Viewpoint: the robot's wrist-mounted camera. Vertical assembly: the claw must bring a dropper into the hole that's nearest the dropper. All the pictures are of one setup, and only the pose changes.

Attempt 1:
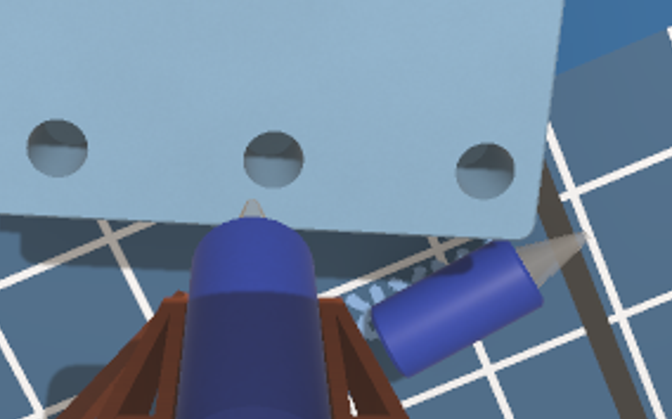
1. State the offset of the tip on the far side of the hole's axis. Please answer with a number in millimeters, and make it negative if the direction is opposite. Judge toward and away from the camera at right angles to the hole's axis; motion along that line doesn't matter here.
-1.1
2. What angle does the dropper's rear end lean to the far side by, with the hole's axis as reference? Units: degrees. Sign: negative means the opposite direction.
7
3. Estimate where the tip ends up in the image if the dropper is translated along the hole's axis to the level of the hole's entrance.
(248, 157)

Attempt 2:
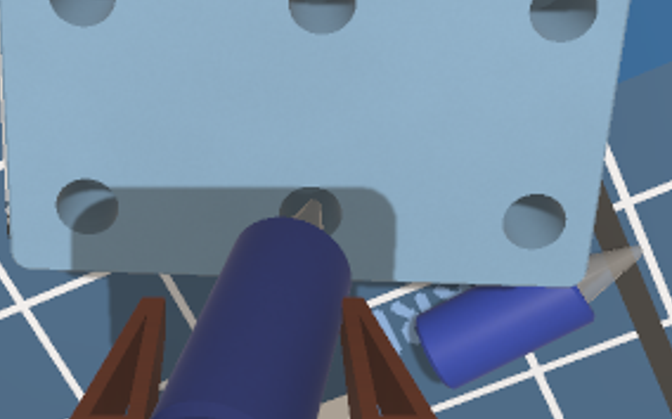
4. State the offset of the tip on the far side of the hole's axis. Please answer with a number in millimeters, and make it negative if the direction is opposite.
-9.3
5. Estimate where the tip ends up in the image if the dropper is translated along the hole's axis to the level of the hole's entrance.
(310, 166)

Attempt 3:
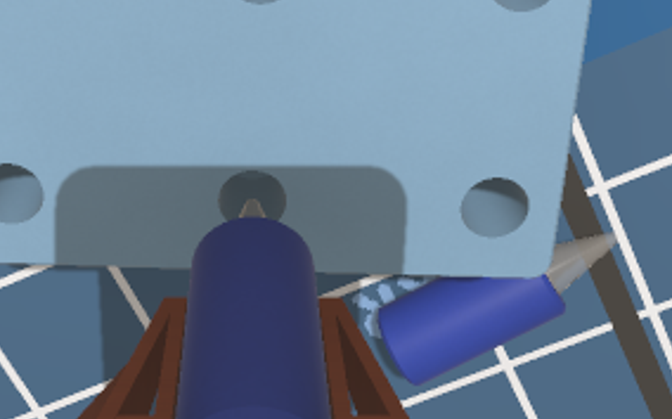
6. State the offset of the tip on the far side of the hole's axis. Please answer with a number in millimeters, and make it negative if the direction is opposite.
0.0
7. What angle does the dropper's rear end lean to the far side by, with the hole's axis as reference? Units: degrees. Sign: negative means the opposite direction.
0
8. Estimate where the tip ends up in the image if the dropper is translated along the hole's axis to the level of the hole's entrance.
(252, 200)

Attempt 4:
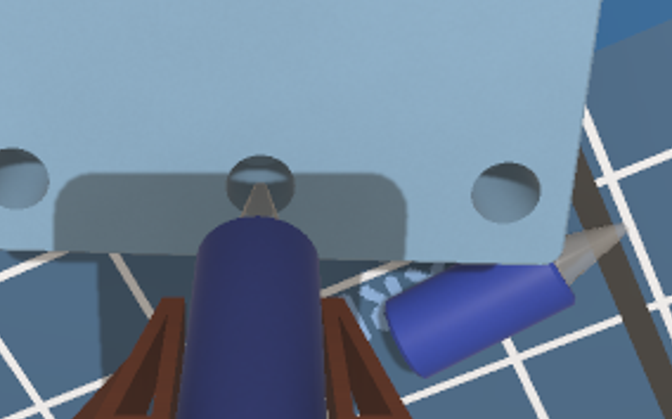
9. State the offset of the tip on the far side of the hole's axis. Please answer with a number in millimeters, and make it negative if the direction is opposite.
0.0
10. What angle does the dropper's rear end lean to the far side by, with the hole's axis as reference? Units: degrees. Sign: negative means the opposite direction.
8
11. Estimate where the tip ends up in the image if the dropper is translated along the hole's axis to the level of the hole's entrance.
(260, 186)

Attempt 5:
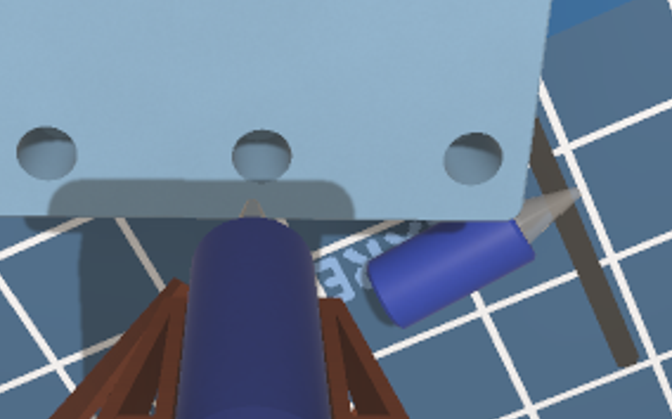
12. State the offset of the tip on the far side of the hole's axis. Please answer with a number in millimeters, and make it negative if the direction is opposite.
-3.4
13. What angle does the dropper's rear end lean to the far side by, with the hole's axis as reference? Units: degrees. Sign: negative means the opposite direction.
-1
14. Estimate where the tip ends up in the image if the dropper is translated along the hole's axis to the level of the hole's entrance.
(248, 141)

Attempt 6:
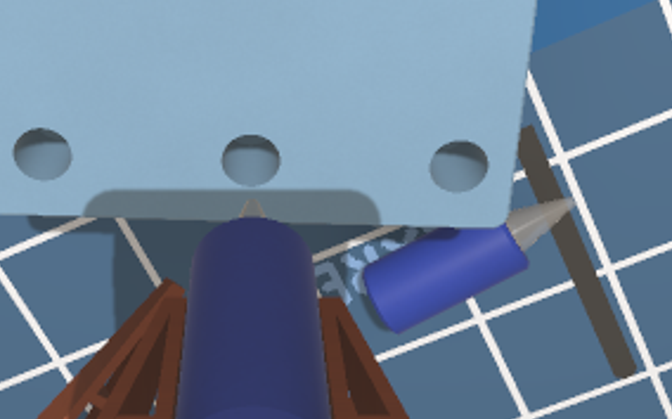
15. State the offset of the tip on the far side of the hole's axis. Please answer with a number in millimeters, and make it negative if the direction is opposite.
-5.9
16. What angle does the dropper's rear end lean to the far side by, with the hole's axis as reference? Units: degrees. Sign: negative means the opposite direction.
0
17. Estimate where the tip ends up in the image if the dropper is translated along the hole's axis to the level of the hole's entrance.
(252, 132)

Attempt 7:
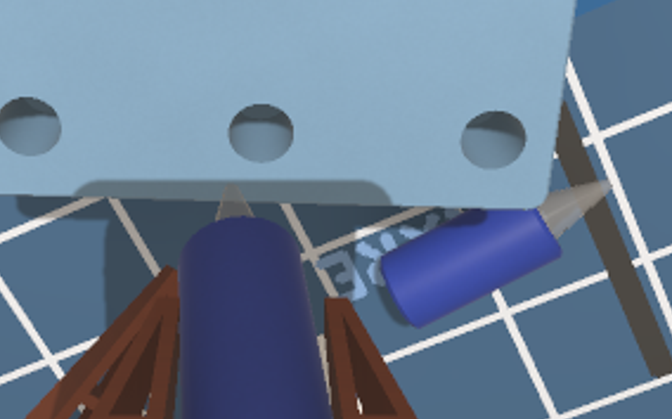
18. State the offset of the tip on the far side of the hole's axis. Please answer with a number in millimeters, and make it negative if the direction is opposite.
4.3
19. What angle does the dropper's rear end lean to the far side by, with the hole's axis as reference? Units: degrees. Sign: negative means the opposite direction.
7
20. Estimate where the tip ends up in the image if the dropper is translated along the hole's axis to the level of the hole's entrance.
(232, 156)

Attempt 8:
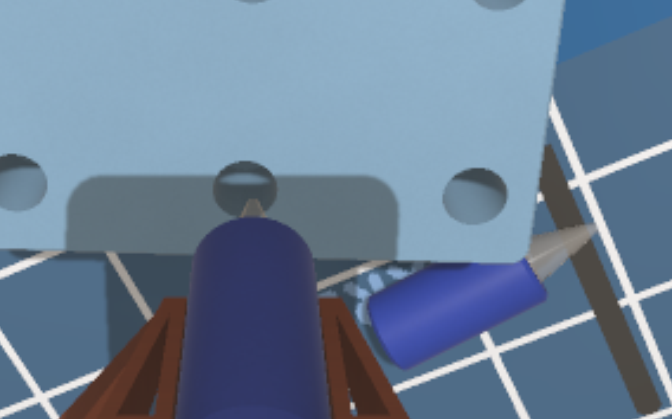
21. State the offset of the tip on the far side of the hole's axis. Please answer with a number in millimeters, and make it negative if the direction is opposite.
-2.5
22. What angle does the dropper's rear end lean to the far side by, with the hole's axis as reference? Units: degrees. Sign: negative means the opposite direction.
0
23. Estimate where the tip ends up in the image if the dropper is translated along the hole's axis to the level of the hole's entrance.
(253, 177)
